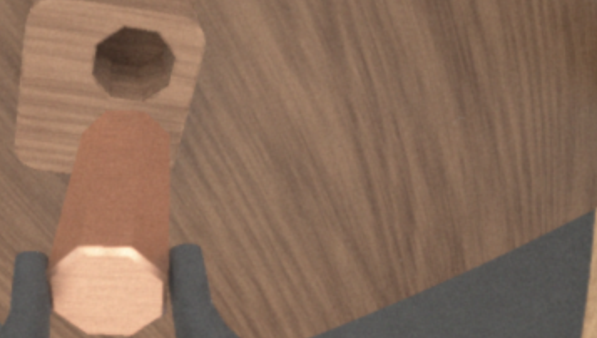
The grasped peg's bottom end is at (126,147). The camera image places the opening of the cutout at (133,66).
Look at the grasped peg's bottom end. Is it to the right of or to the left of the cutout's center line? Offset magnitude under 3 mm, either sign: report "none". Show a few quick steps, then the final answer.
Tip at (126,147), cutout at (133,66)
Gap along the axis ≈ 30.4 mm
Pushed straight in, it lands at (124,101)
Its miss has a component of 10.6 px to the left
Scale that way ≈ 2.87 px/mm
Offset = 10.6 / 2.87 = 3.7 mm
Final answer: left
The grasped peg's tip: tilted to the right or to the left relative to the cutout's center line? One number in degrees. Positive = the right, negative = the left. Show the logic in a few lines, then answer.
Tip at (126,147)
50 mm back along its center line: (113,249)
If it were straight, that would be at (130,258)
The difference has a component of 16.4 px to the left
At about 4.06 px/mm, that's 16.4 / 4.06 = 4.0 mm
Its back end leans asin(4.0 / 50) = 5° that way, so its tip points to the right
Final answer: +5
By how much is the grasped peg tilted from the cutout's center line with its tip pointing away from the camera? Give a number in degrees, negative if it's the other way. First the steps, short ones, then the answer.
If it were straight, the grasped peg would be seen about 33° from end-on
It's seen about 30° from end-on
Its back end leans 33 - 30 = 3° nearer to the camera, so its tip points further from the camera
Final answer: +3
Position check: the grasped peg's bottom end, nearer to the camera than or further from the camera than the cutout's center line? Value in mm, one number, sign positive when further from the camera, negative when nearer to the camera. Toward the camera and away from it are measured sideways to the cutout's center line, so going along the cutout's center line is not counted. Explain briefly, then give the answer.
Tip at (126,147), cutout at (133,66)
Gap along the axis ≈ 30.4 mm
Pushed straight in, it lands at (124,101)
Its miss has a component of 34.3 px further from the camera
Scale that way ≈ 2.53 px/mm
Offset = 34.3 / 2.53 = 13.6 mm
Final answer: +13.6
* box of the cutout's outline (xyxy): [92, 28, 174, 102]
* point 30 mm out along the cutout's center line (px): (136,108)
